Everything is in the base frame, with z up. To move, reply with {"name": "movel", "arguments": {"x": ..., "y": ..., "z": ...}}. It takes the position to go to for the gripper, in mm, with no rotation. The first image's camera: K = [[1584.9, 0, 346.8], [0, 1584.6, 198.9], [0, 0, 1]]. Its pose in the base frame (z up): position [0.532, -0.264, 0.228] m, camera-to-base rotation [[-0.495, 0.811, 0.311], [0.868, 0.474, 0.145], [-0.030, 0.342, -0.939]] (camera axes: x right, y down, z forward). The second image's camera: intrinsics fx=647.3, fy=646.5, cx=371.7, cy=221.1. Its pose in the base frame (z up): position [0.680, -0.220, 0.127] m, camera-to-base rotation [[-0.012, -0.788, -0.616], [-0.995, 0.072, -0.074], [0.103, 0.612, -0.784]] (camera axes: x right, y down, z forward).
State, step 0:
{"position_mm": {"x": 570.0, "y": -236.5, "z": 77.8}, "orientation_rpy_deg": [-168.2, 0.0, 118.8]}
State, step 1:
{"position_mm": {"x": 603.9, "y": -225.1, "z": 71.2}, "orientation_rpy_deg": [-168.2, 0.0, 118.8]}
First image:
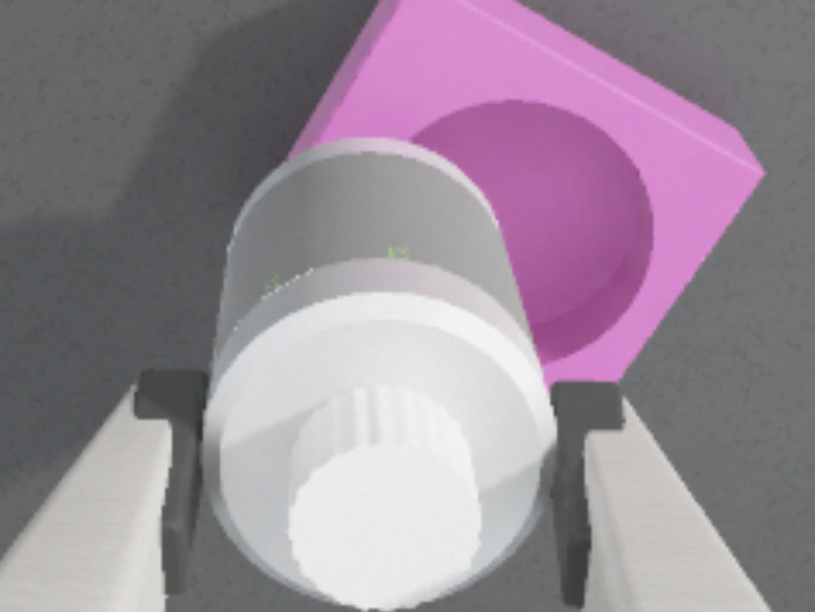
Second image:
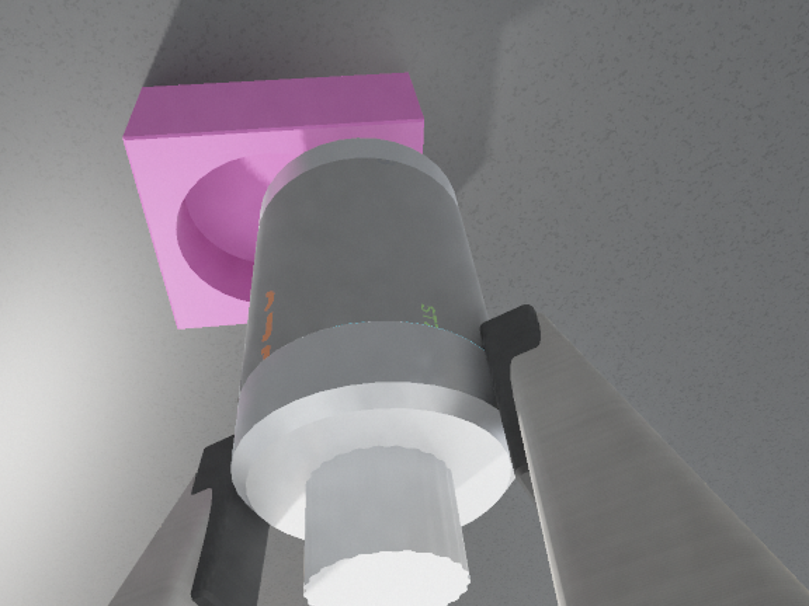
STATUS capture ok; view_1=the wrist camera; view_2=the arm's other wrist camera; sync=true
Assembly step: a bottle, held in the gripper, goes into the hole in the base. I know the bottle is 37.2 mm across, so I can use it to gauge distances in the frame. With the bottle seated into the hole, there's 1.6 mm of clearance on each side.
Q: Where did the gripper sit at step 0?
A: {"x": 570.0, "y": -236.5, "z": 77.8}
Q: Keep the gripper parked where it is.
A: {"name": "movel", "arguments": {"x": 603.9, "y": -225.1, "z": 71.2}}
